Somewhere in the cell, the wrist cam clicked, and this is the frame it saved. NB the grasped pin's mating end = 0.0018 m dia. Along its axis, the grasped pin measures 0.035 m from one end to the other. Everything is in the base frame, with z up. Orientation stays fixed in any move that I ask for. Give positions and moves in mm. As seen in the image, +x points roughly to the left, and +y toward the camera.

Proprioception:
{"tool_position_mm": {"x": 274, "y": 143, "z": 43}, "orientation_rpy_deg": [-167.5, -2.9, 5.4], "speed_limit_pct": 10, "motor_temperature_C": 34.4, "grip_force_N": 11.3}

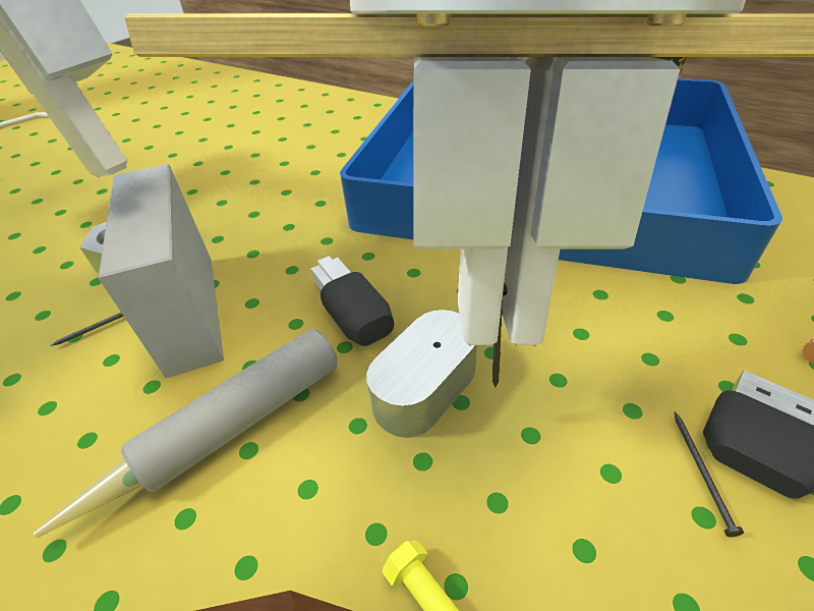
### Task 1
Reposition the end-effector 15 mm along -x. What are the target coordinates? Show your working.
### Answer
Now at {"x": 274, "y": 143, "z": 43}
Move by {"x": -15, "y": 0, "z": 0}
x: 274 - 15 = 259
y: 143 + 0 = 143
z: 43 + 0 = 43
Final answer: {"x": 259, "y": 143, "z": 43}
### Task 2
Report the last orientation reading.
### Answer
[-167.5, -2.9, 5.4]
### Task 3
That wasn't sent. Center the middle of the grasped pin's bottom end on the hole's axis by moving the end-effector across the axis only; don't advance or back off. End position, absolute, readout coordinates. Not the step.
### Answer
{"x": 291, "y": 127, "z": 43}
